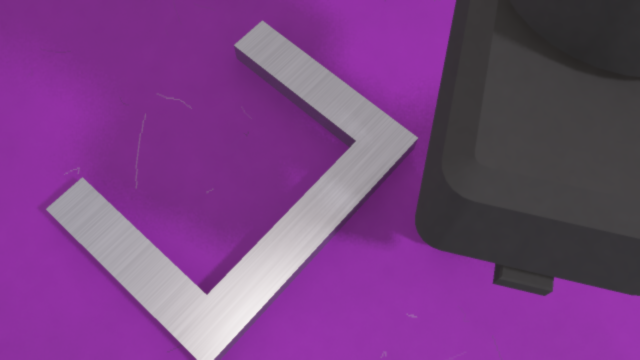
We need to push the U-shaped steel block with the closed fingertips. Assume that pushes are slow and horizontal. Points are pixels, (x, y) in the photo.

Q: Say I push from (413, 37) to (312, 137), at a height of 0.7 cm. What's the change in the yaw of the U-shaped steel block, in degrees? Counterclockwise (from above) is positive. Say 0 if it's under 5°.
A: 0
